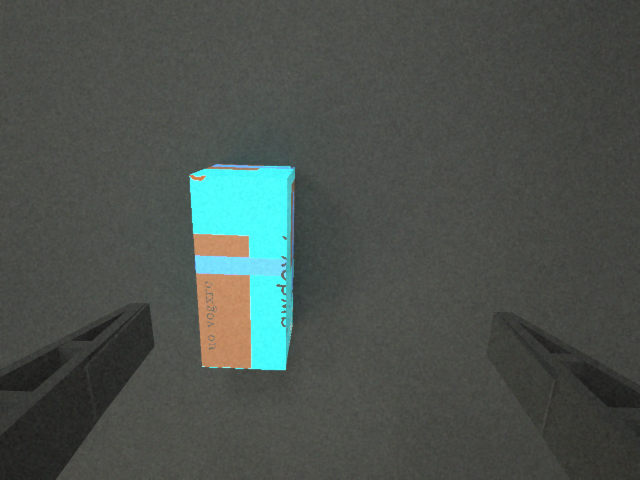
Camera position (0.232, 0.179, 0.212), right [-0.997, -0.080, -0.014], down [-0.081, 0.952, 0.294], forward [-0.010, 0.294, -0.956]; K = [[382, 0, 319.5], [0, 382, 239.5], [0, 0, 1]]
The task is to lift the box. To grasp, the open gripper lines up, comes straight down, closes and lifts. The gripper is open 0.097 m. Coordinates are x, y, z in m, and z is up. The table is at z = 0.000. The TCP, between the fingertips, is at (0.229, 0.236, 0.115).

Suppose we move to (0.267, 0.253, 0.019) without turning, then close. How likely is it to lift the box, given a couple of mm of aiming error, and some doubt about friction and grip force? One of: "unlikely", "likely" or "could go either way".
likely

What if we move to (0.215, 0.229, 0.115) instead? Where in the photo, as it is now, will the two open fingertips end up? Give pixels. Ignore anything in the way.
(200, 306) and (544, 315)

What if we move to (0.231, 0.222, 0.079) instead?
(184, 242) and (450, 248)

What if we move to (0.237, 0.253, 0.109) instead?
(137, 360) and (445, 369)

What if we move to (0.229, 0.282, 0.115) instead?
(159, 449) and (459, 458)

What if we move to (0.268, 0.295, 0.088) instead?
(90, 415) and (333, 422)

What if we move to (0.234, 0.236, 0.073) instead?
(184, 270) and (433, 276)

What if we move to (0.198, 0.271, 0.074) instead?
(272, 356) and (505, 362)
